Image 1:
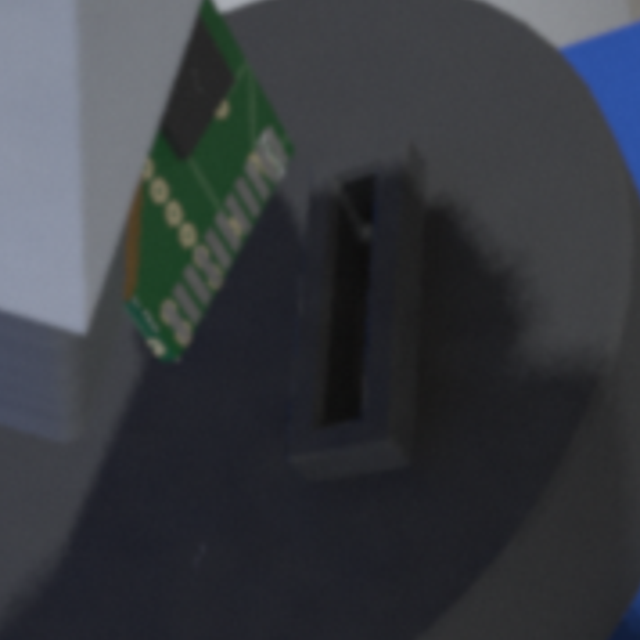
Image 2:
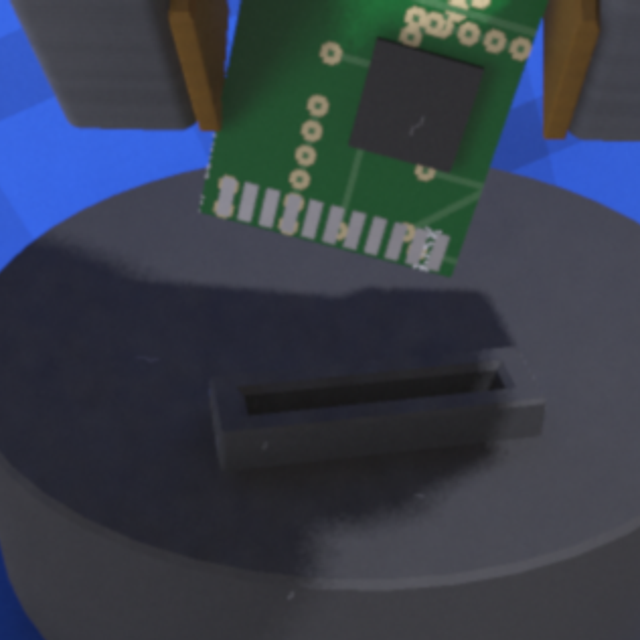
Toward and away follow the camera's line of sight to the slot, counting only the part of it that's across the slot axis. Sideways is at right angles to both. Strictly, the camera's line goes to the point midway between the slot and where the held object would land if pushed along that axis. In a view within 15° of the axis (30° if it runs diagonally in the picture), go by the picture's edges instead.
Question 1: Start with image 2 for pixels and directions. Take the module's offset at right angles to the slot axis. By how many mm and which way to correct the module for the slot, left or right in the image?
5.0 mm right

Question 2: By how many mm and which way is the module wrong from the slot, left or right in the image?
5.0 mm left

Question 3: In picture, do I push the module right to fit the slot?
Yes

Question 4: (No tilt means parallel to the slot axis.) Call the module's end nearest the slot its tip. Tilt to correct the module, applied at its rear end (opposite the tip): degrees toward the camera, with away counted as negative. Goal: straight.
3°

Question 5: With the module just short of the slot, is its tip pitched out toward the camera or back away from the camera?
Out toward the camera

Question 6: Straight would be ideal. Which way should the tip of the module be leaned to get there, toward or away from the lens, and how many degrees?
Away from the lens, 3°

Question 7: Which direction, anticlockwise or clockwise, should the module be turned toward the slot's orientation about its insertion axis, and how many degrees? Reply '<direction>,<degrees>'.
anticlockwise,13

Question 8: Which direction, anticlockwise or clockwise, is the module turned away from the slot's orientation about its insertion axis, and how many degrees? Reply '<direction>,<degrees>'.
clockwise,13

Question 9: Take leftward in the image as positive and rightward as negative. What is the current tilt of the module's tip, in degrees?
14°

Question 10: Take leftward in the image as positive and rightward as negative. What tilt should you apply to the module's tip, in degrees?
-14°

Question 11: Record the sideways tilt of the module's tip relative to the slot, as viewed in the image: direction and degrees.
Left, 14°

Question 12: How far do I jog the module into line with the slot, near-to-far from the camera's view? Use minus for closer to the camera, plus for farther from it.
-2.3 mm

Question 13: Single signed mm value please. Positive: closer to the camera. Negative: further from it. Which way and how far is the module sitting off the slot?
-2.3

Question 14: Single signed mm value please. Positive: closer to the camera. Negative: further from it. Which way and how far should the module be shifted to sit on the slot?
2.3
